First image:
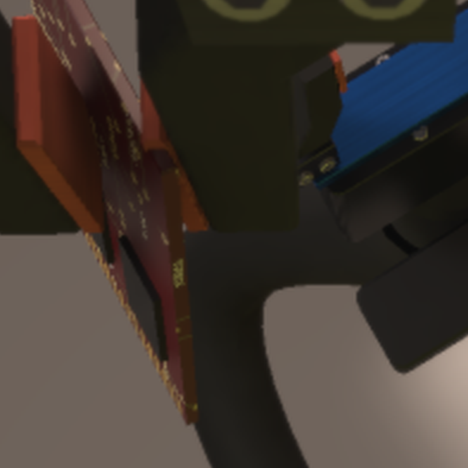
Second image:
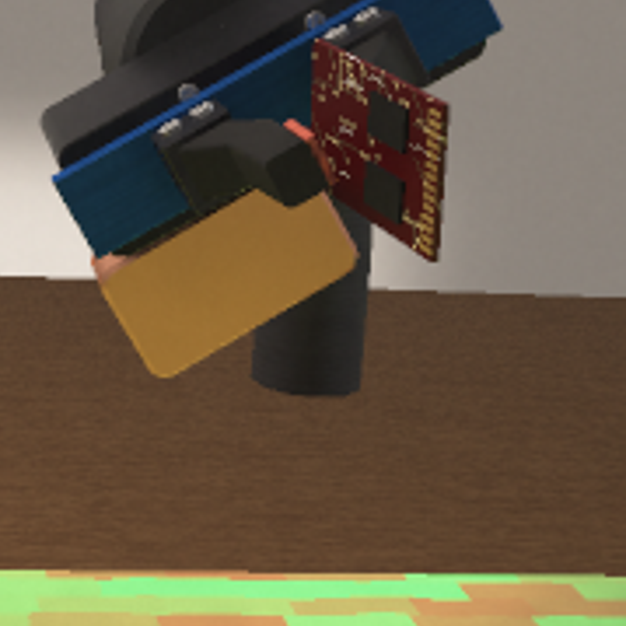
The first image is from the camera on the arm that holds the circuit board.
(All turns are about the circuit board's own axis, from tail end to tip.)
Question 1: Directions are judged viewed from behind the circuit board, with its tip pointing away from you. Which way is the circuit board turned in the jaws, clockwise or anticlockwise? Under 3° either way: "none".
Anticlockwise

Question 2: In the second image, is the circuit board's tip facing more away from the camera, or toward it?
Toward
